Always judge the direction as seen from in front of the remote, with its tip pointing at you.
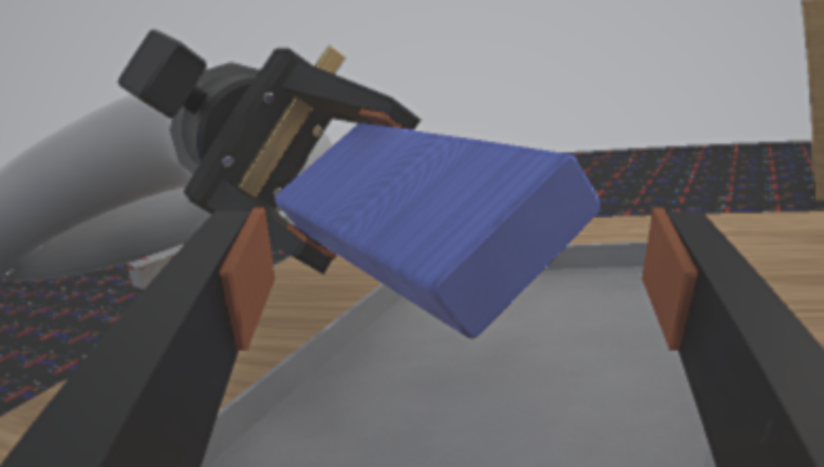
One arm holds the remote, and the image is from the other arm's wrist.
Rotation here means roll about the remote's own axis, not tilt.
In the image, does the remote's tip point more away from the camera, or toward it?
Toward

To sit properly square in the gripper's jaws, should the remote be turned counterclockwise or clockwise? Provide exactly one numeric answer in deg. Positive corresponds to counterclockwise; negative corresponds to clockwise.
17.3

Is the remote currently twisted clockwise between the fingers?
Yes
